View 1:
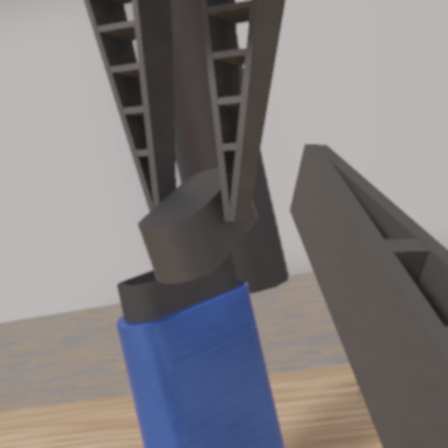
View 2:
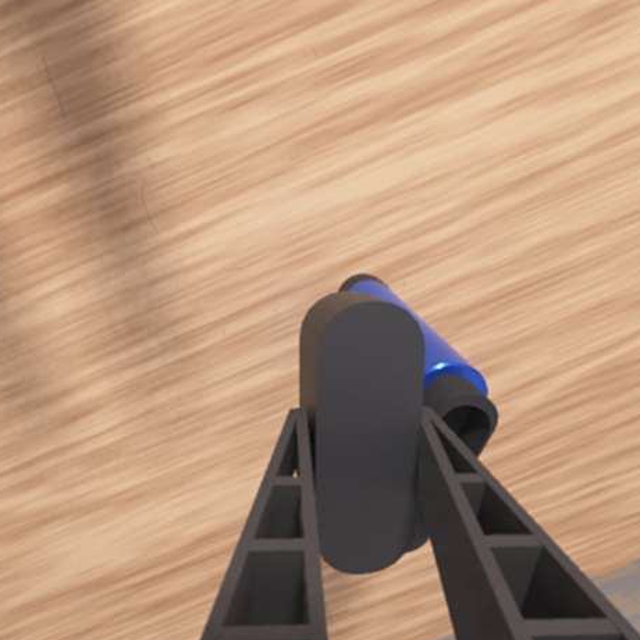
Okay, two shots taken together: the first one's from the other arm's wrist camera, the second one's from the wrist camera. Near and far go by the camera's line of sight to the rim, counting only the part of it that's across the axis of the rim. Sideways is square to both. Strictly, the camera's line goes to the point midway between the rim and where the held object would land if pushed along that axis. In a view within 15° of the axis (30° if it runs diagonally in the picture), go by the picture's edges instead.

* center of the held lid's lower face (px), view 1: (209, 246)

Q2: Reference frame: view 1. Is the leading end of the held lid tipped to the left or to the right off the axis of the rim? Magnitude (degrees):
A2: right, 6°

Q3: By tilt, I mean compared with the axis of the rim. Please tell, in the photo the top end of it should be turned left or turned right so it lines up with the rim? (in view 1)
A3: right

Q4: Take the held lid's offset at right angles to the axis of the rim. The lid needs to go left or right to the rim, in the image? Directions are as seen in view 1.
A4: Left

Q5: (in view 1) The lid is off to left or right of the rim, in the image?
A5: Right
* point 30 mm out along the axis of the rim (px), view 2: (488, 563)

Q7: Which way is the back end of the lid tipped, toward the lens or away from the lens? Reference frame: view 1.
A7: Toward the lens

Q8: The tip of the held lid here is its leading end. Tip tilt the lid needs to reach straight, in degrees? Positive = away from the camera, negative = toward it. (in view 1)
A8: -8°

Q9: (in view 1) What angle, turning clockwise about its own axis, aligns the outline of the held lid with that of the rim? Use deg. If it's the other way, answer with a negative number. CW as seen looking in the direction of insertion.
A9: 22

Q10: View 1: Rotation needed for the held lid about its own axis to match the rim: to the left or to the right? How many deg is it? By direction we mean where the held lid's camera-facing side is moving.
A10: left, 22°
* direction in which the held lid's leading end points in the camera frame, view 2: [-0.16, -0.22, 0.96]
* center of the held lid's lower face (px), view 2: (344, 415)
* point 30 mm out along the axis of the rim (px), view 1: (156, 183)
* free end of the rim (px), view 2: (434, 478)
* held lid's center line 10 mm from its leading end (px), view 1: (199, 216)
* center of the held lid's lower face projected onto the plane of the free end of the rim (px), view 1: (218, 282)
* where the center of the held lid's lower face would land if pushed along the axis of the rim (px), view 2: (334, 392)

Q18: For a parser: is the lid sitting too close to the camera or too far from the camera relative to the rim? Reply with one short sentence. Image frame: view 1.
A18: It is too close to the camera.
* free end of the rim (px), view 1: (175, 267)
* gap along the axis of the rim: 11.1 mm
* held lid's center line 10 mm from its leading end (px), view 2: (358, 431)

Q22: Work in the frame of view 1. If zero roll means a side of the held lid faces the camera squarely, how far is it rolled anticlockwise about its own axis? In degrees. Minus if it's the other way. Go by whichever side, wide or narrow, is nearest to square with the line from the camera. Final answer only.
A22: -28
